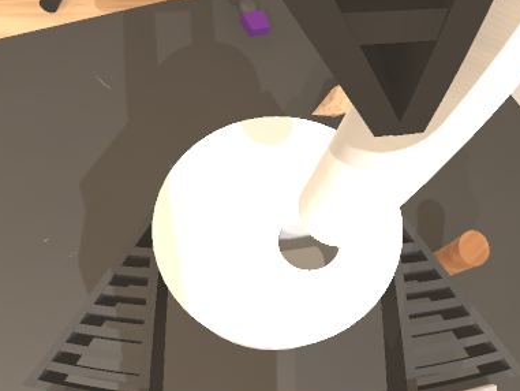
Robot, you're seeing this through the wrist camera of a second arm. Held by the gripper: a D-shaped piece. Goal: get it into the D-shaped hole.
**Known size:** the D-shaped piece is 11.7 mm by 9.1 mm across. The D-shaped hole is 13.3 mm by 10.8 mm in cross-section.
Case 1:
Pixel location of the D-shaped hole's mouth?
x=309, y=240
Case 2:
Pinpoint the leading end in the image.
x=337, y=209
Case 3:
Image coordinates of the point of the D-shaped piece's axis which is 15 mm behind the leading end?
x=371, y=166
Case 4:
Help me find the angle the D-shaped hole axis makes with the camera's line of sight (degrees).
16
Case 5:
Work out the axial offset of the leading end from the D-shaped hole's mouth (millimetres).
34.9
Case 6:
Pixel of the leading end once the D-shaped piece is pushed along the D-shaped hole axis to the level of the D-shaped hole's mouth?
x=310, y=259
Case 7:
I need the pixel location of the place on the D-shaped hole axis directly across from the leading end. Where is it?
x=334, y=182
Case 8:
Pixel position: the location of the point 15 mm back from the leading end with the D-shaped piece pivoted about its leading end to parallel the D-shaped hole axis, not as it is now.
x=357, y=168
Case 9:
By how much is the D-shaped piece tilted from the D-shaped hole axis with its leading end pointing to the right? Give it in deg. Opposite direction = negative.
-7
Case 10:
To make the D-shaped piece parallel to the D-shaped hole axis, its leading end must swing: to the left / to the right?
right
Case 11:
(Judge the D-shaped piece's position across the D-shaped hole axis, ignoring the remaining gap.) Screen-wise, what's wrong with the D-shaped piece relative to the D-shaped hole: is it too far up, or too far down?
It's too far down on the screen.
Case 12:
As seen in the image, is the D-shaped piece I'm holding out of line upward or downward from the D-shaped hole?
downward
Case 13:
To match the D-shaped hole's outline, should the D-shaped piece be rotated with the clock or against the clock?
against
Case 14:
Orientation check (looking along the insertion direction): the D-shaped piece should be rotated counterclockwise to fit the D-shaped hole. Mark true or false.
True
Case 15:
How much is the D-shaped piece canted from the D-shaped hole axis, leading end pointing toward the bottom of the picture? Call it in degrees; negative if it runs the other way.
1
